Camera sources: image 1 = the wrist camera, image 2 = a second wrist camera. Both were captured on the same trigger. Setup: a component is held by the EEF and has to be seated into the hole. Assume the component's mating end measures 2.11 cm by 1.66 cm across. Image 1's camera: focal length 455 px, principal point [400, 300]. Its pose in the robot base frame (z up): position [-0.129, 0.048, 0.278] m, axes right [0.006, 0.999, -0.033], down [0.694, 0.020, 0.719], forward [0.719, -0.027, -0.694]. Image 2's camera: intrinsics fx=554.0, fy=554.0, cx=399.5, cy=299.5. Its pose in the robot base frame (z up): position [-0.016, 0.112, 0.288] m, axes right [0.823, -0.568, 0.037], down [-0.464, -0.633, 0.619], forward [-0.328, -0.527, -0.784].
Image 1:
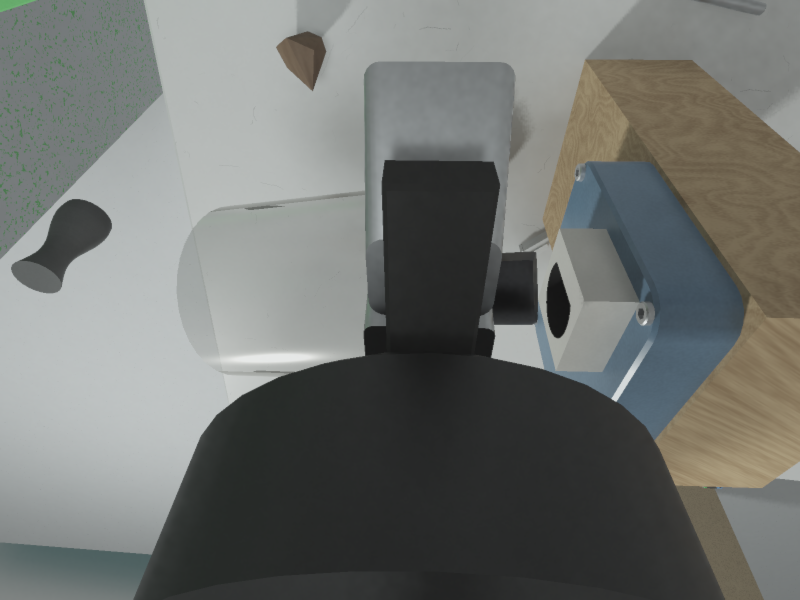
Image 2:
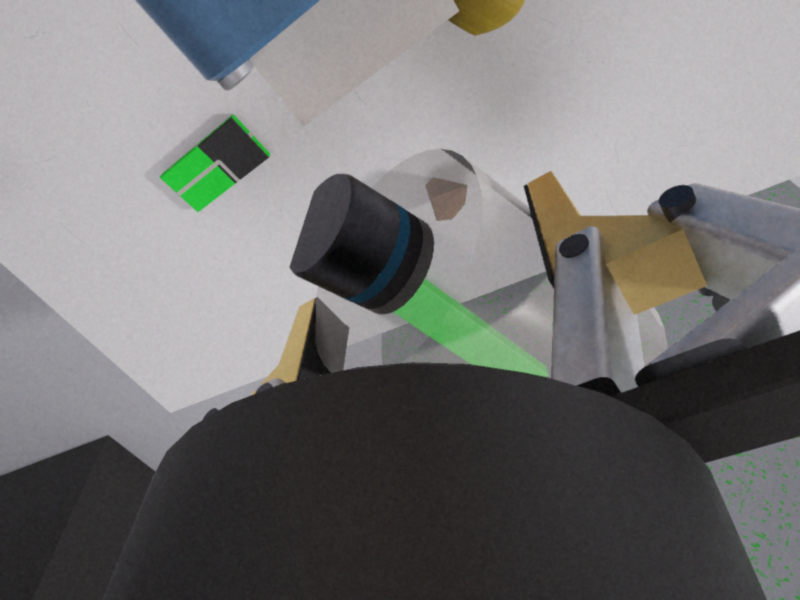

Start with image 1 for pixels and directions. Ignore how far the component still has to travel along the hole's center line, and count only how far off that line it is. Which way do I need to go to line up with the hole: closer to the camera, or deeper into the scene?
Deeper into the scene.
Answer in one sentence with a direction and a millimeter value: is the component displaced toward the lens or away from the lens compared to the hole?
It is displaced 29.4 mm toward the lens.
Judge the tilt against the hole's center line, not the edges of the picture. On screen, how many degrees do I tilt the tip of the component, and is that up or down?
2.9°, down
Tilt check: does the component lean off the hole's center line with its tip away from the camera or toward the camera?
toward
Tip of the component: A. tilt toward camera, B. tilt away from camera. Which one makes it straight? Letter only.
B
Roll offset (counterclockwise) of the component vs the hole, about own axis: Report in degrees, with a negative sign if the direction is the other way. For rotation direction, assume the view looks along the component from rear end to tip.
34.0
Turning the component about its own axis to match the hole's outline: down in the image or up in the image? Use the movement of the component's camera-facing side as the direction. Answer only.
down
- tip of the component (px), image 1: [535, 280]
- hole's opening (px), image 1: [557, 299]
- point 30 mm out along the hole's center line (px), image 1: [457, 297]
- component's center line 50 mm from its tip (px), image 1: [345, 287]
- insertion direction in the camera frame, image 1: [1.00, 0.02, -0.03]
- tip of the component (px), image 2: [317, 222]
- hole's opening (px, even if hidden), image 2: [376, 46]
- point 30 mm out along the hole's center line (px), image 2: [461, 172]
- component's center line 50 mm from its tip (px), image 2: [492, 318]
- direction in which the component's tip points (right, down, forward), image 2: [-0.74, -0.37, -0.56]
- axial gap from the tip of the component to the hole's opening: 14.6 mm
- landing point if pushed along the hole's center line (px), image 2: [261, 161]
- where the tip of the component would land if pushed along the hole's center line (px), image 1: [597, 281]
